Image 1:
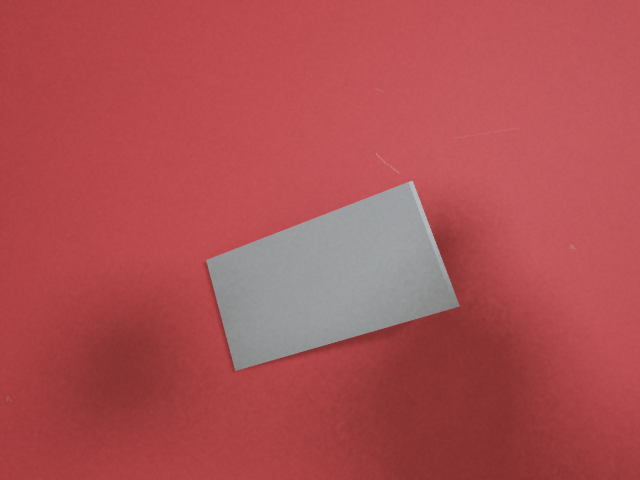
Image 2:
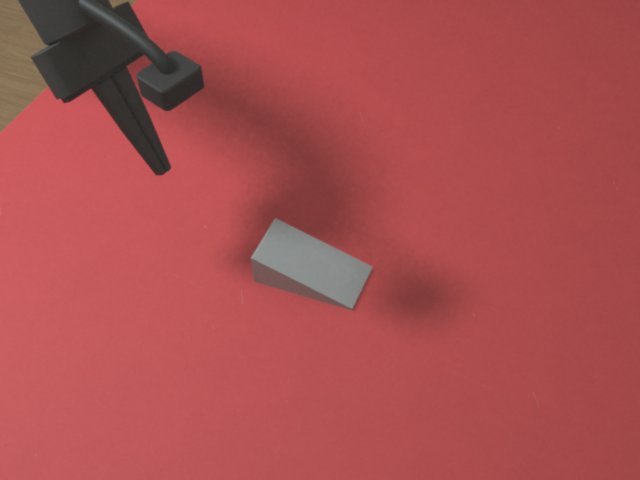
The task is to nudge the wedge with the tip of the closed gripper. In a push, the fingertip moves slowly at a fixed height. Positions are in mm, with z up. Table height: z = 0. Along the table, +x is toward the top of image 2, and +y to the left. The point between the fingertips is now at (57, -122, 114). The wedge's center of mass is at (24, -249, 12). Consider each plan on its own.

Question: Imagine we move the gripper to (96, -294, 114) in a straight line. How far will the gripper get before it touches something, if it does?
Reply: All the way

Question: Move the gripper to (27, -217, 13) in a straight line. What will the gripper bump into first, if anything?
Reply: The wedge

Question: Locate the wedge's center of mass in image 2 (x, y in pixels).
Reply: (299, 263)

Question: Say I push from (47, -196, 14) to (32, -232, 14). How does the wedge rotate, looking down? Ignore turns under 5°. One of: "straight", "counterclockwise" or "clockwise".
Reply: straight

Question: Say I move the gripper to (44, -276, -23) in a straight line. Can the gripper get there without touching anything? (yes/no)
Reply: no

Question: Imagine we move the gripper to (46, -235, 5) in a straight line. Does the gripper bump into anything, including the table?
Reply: Yes.

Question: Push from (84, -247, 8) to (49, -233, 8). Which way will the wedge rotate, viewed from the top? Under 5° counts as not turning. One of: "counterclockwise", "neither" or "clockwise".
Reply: counterclockwise

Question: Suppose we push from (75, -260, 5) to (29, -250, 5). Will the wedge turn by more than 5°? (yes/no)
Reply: no

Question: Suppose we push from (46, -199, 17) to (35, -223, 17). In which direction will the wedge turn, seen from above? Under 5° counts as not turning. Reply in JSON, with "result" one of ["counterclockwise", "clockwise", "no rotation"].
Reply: {"result": "no rotation"}

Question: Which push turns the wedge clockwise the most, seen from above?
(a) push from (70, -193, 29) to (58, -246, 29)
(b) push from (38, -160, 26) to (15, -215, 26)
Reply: (a)
